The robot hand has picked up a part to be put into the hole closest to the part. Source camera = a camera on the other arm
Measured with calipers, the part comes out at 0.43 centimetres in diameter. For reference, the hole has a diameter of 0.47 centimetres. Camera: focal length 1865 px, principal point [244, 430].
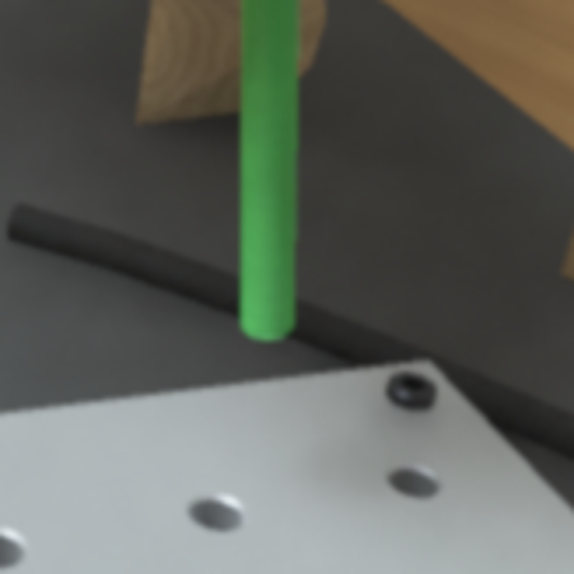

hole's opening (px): [217, 512]
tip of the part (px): [267, 328]
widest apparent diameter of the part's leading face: 51 px
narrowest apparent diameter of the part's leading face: 26 px
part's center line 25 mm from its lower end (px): [270, 40]
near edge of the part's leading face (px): [264, 341]
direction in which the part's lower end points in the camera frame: [0.00, 0.83, 0.55]
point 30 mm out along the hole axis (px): [280, 203]
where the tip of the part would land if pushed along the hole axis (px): [232, 494]
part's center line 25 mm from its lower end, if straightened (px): [326, 45]
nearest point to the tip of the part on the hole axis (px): [251, 344]

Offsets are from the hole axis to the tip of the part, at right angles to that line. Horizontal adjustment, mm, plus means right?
-1 mm

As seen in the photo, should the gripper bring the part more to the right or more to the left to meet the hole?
It should bring it more to the left.

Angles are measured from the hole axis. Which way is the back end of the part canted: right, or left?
It's canted left.

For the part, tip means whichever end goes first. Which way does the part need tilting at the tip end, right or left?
Left

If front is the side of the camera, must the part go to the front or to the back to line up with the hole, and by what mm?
To the front, 3 mm.

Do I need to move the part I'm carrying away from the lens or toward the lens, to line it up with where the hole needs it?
I need to move it toward the lens.
